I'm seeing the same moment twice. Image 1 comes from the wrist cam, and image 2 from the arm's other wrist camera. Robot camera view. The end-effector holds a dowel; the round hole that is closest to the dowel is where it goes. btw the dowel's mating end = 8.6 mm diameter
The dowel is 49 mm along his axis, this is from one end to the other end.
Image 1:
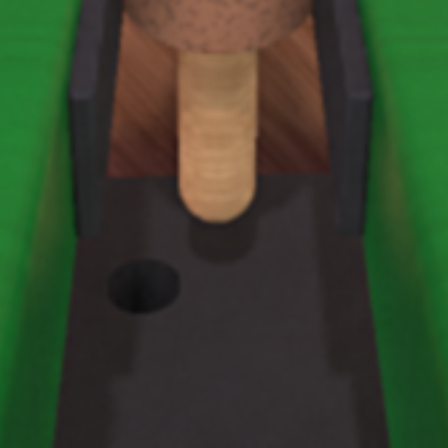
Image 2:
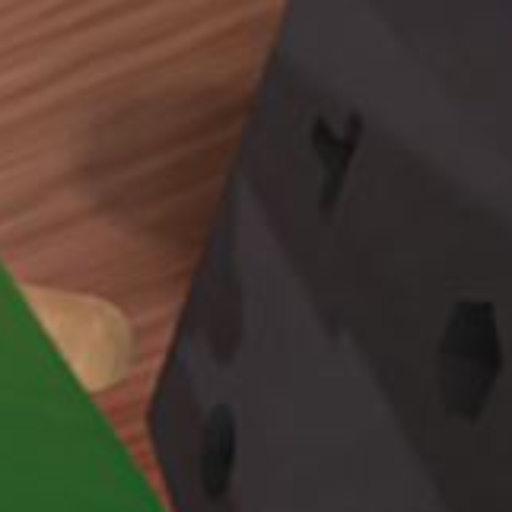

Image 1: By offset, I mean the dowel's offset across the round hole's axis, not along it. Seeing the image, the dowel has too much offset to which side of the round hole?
The right
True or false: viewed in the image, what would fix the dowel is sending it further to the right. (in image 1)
False
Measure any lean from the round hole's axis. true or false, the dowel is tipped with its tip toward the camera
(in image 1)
false
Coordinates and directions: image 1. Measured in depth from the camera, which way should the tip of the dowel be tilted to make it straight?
Toward the camera
